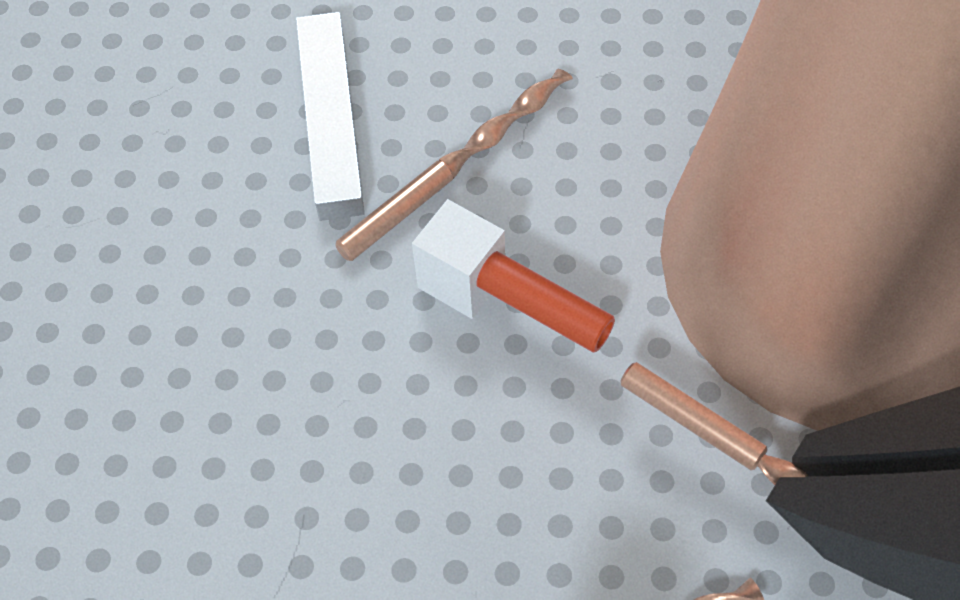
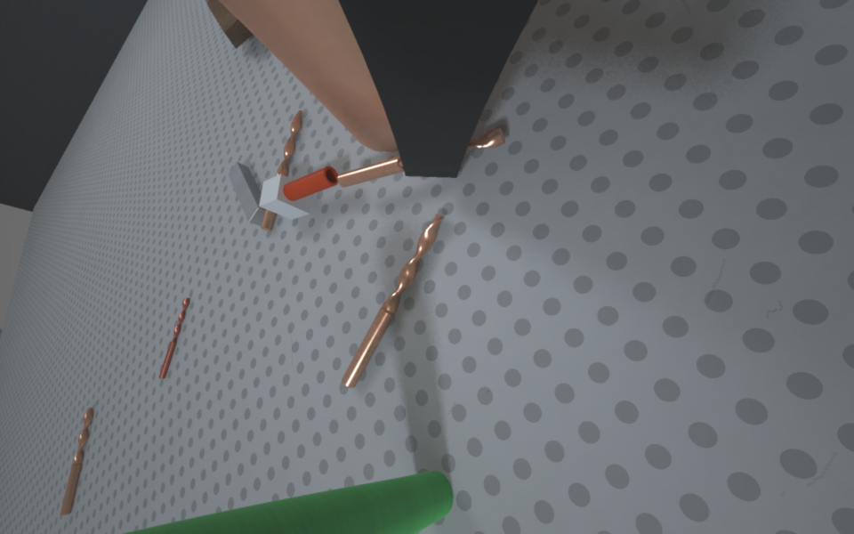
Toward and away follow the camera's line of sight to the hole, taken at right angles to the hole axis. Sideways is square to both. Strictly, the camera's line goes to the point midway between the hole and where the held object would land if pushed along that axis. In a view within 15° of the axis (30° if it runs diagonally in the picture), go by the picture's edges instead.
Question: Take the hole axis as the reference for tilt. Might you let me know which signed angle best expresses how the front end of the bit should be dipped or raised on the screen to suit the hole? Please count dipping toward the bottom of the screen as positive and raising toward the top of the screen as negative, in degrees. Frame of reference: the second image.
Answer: +3.8°
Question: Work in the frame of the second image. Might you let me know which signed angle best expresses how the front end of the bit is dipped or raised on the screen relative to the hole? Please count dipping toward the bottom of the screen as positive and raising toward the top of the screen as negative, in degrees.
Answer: -3.8°
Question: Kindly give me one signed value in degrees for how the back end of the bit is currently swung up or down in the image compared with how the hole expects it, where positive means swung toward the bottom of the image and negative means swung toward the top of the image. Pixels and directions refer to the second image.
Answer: +3.8°
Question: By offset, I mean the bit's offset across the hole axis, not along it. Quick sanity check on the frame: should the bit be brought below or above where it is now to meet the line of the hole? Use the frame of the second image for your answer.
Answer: Above
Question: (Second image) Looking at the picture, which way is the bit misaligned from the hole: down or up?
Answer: Down
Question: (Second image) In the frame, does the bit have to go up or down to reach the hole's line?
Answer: It has to go up in the frame.
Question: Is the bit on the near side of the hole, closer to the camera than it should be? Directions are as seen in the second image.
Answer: Yes
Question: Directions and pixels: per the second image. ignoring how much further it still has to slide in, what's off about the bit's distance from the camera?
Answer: it's too close
